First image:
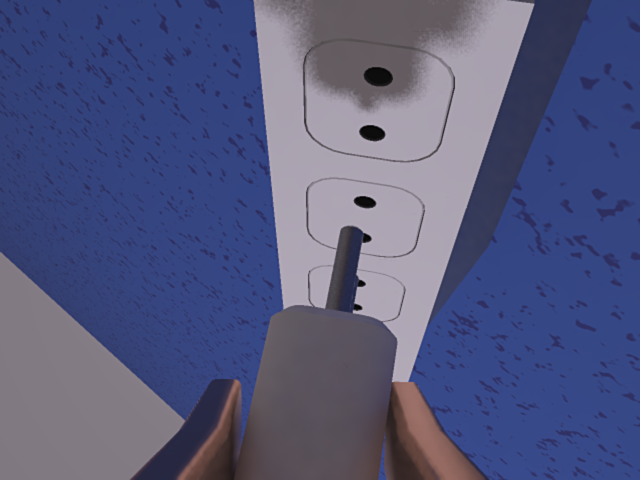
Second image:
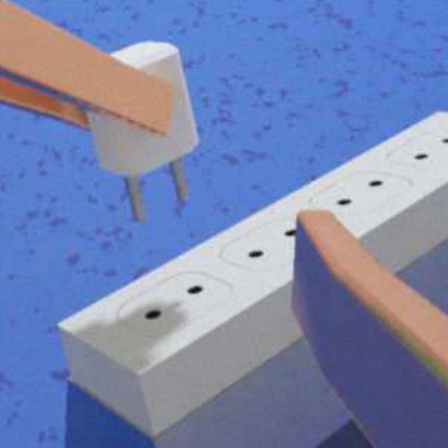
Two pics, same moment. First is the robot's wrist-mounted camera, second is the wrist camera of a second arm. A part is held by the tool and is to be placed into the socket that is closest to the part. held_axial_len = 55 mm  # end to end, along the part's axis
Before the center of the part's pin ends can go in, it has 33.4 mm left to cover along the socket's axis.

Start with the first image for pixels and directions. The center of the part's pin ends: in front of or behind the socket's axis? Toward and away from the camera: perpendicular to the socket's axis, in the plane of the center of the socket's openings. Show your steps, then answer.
The first image: tip at (350, 253), socket at (375, 106)
The second image: tip at (162, 208), socket at (174, 302)
Let g be the gap along the axis, d the offset away from the first image's camera, and s the offset to the right in the first image
s ≈ 0.5 mm
In the first image it looks 28.9 mm out along the axis: 0.78 g + 0.62 d = 28.9
In the second image it looks 3.5 mm across the axis (right is positive): 0.87 d - 0.48 s = 3.5
Solving: g = 33.6 mm, d = 4.3 mm
Final answer: Behind
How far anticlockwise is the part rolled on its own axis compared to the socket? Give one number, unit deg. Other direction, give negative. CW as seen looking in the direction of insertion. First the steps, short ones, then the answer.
Across its tip, its midline runs from (340, 251) to (360, 255)
Matched to the socket, that would run from (340, 251) to (360, 255)
So it's rolled about 0°
Final answer: 0
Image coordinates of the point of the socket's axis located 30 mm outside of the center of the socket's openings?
(352, 227)
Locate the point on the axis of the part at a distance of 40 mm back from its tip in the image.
(313, 455)
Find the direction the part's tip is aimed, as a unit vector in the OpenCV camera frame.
[0.18, -0.87, 0.47]
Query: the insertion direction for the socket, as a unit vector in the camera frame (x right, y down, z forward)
[0.18, -0.87, 0.47]
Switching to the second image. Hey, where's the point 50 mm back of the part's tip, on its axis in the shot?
(129, 70)
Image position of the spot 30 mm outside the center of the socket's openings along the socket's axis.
(155, 223)
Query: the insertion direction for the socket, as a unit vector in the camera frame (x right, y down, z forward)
[0.23, 0.95, 0.20]
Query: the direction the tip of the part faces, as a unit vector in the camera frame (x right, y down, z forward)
[0.23, 0.95, 0.20]
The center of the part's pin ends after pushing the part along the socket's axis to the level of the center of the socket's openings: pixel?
(183, 296)
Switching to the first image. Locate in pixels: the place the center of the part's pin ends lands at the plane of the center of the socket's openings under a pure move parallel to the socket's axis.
(375, 119)
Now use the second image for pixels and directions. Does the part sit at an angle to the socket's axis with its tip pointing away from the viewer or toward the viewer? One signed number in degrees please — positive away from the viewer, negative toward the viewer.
0
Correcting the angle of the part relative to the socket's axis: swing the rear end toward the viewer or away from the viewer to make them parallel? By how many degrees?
0 degrees
